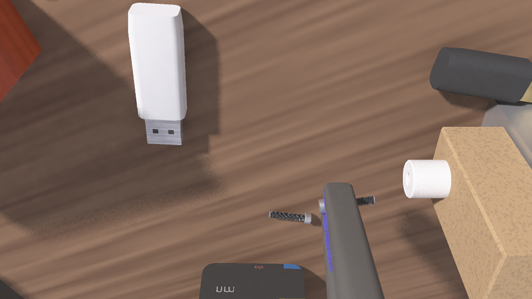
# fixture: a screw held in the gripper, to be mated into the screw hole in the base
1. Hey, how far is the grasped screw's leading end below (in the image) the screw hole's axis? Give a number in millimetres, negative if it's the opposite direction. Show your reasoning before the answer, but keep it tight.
Leading end at x=374, y=199, screw hole at x=407, y=179
Gap along the axis ≈ 11.2 mm
Pushed straight in, it lands at x=410, y=199
Its miss has a component of 20.7 px down in the image
Scale that way ≈ 3.21 px/mm
Offset = 20.7 / 3.21 = 6.4 mm
Final answer: 6.4
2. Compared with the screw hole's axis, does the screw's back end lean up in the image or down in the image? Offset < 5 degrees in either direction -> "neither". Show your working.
Leading end at x=374, y=199
10 mm back along its center line: x=341, y=203
If it were straight, that would be at x=342, y=199
The difference has a component of 4.2 px down in the image
At about 3.24 px/mm, that's 4.2 / 3.24 = 1.3 mm
Its back end leans asin(1.3 / 10) = 7° that way, so its leading end points up in the image
Final answer: down
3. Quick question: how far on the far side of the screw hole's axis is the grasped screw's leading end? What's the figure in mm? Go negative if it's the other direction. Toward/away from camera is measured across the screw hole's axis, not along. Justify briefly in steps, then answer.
Leading end at x=374, y=199, screw hole at x=407, y=179
Gap along the axis ≈ 11.2 mm
Pushed straight in, it lands at x=410, y=199
Its miss has a component of 2.3 px closer to the camera
Scale that way ≈ 0.94 px/mm
Offset = 2.3 / 0.94 = 2.4 mm
Final answer: -2.4
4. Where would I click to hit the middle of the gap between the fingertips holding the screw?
x=335, y=196
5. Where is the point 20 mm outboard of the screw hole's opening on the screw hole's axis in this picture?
x=344, y=179
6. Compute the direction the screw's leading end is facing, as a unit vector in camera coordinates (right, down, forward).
[0.98, -0.14, -0.11]
